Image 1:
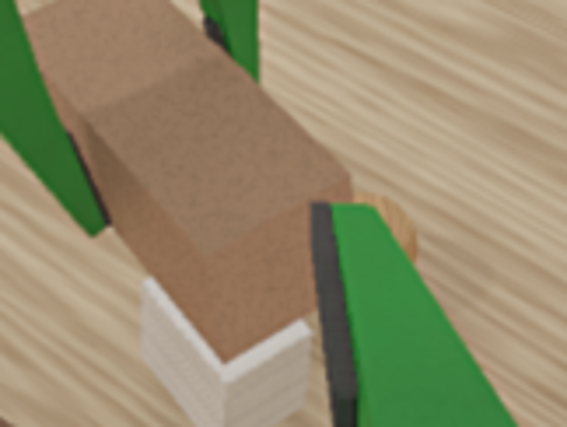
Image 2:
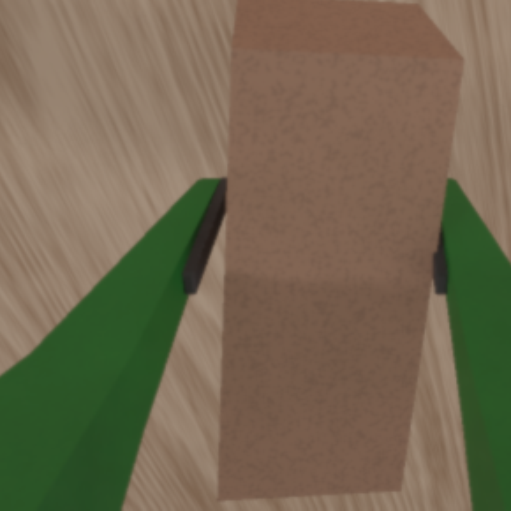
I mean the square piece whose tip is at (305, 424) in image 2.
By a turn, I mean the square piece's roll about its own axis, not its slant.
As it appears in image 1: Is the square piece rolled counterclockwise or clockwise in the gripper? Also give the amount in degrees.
8° clockwise

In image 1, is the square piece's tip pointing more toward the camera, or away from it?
toward

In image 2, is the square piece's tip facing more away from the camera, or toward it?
away

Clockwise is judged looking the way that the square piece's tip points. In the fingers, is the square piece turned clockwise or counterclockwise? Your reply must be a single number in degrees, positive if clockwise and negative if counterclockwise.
-8

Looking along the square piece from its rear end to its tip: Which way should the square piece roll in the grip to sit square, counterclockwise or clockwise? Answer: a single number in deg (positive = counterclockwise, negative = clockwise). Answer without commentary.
-8

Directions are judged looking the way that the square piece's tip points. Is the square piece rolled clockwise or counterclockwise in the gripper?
counterclockwise
